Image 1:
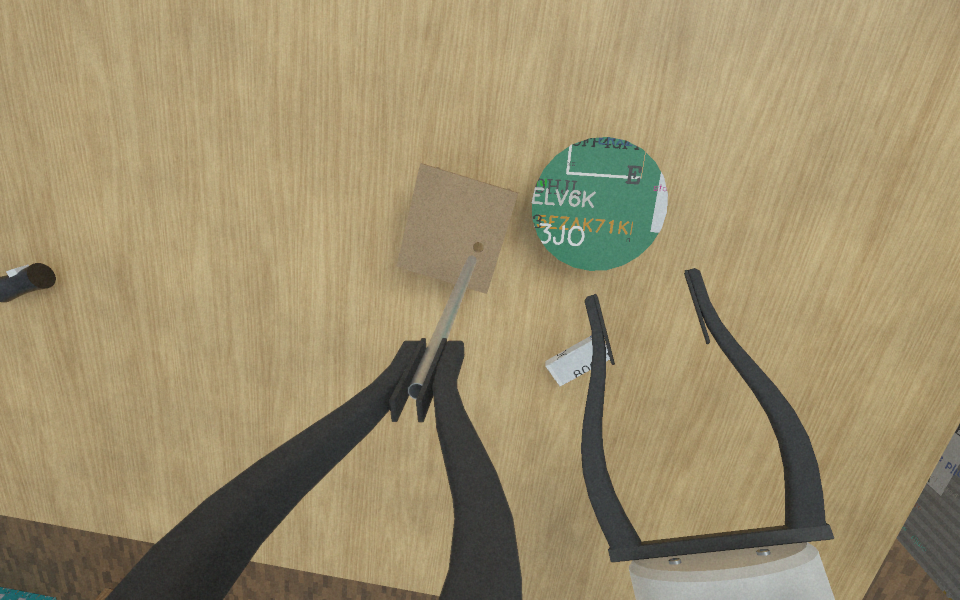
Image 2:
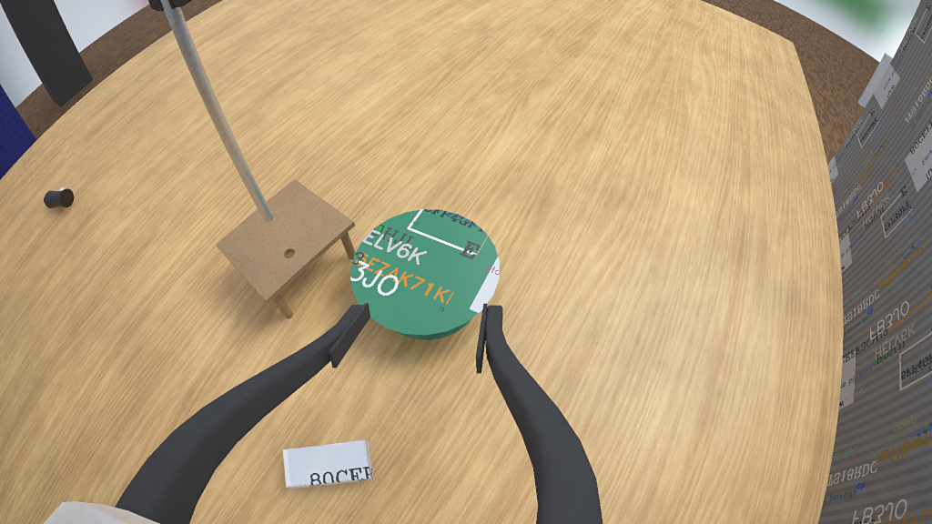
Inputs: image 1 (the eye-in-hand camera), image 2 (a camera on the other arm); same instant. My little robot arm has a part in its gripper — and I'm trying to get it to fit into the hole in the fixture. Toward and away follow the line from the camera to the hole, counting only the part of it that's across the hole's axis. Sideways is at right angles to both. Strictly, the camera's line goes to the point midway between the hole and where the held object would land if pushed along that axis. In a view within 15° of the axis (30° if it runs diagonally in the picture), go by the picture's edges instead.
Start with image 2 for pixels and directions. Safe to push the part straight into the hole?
Yes. It's lined up and straight, so slide it straight in.
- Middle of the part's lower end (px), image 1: (471, 260)
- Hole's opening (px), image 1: (478, 247)
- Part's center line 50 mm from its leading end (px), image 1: (458, 291)
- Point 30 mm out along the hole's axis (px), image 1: (472, 261)
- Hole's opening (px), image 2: (289, 253)
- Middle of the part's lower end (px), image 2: (268, 218)
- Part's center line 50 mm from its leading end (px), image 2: (226, 136)
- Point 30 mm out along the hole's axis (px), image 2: (268, 216)
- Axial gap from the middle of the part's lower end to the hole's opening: 28.2 mm
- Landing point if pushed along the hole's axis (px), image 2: (288, 253)
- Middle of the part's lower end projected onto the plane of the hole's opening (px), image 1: (477, 247)
